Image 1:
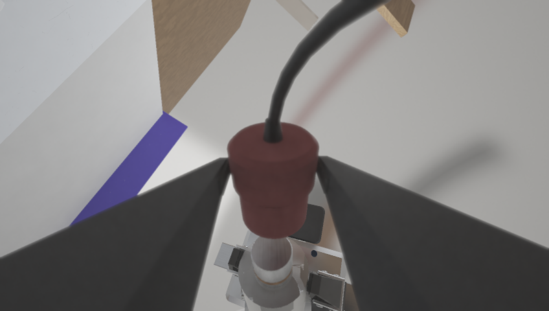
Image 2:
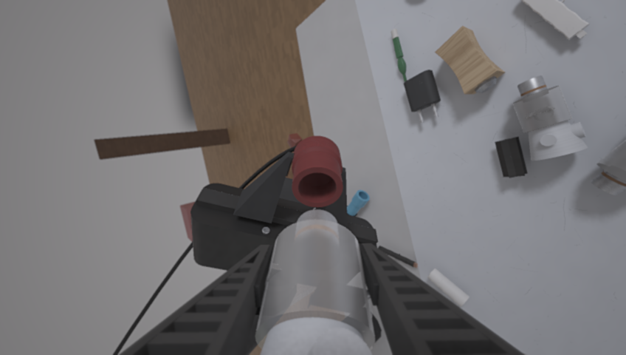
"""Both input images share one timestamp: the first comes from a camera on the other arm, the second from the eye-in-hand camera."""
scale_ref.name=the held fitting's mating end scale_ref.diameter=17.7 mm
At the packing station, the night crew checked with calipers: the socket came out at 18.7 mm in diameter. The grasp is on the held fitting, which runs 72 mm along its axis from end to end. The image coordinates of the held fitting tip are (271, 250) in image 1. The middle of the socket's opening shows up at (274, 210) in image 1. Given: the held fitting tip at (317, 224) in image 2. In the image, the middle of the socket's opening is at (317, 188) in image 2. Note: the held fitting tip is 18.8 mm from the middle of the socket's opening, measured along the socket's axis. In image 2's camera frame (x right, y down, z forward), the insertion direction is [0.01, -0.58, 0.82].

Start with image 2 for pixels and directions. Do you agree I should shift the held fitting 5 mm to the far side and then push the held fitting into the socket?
Not yet. That move goes the wrong way. Tilt the held fitting's rear end 3° to the far side, pivoting on its leading end. Shift the held fitting 5 mm to the near side. Then push it straight in.
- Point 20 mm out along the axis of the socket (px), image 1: (274, 241)
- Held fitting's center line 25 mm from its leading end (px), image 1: (274, 277)
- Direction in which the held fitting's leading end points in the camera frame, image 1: [-0.05, -0.81, -0.59]
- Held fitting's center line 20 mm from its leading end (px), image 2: (316, 263)
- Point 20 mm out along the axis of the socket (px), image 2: (317, 217)
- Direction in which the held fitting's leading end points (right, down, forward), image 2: [0.03, -0.54, 0.84]
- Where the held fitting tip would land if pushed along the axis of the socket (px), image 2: (316, 196)
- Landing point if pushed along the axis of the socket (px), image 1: (270, 220)
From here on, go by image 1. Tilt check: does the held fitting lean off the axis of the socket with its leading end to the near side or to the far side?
Near side
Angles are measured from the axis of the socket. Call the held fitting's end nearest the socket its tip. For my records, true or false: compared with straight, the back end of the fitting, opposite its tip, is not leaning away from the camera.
False
